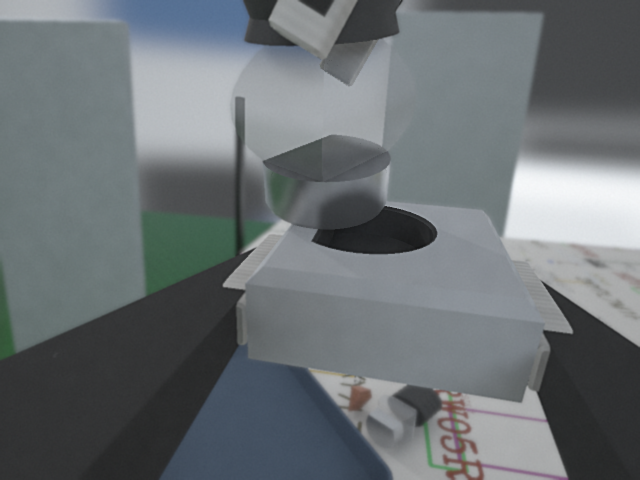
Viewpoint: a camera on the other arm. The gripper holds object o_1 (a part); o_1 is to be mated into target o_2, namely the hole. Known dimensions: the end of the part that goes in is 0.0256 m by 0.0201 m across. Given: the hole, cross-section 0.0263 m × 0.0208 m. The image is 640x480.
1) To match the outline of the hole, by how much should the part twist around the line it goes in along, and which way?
Anticlockwise, 29°.
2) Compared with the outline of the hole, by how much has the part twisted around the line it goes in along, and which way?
Clockwise, 29°.
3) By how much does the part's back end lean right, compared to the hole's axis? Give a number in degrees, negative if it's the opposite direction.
-1
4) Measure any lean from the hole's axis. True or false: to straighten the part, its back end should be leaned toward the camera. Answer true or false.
false
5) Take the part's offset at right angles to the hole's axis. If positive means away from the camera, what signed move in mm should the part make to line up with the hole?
-7.7 mm
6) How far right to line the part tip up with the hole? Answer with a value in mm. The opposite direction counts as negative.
8.2
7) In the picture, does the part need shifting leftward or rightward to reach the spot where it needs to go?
It needs shifting rightward.
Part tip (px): (325, 199)
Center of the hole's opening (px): (364, 224)
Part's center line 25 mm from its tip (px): (327, 75)
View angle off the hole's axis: 70 deg
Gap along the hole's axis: 2.3 mm
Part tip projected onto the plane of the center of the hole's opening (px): (325, 210)
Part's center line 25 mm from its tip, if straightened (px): (330, 72)
